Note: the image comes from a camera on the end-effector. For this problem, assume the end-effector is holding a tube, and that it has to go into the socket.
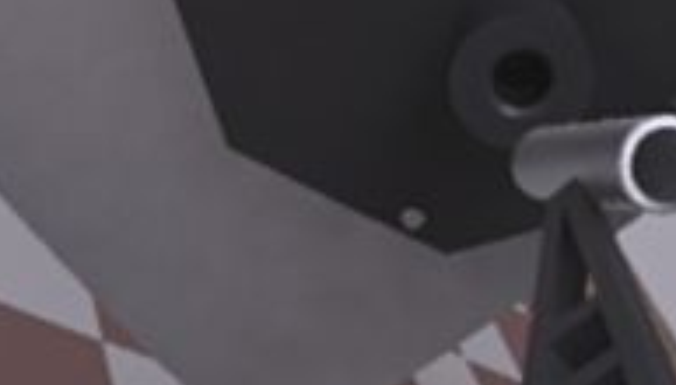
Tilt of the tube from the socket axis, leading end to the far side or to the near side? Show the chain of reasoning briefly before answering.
Leading end at (547, 163)
50 mm back along its center line: (666, 164)
If it were straight, that would be at (589, 338)
The difference has a component of 129.8 px to the near side
At about 8.11 px/mm, that's 129.8 / 8.11 = 16.0 mm
Its rear end leans asin(16.0 / 50) = 19° that way, so its leading end points to the far side
So: far side
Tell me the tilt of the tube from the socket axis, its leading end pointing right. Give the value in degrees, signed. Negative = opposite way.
-14
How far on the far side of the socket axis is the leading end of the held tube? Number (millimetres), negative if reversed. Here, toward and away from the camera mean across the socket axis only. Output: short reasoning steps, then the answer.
Leading end at (547, 163), socket at (522, 82)
Gap along the axis ≈ 38.8 mm
Pushed straight in, it lands at (526, 80)
Its miss has a component of 0.5 px to the near side
Scale that way ≈ 5.24 px/mm
Offset = 0.5 / 5.24 = 0.1 mm
So: -0.1
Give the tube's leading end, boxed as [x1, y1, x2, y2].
[512, 127, 581, 199]
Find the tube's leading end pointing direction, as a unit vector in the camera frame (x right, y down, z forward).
[-0.07, 0.22, 0.97]
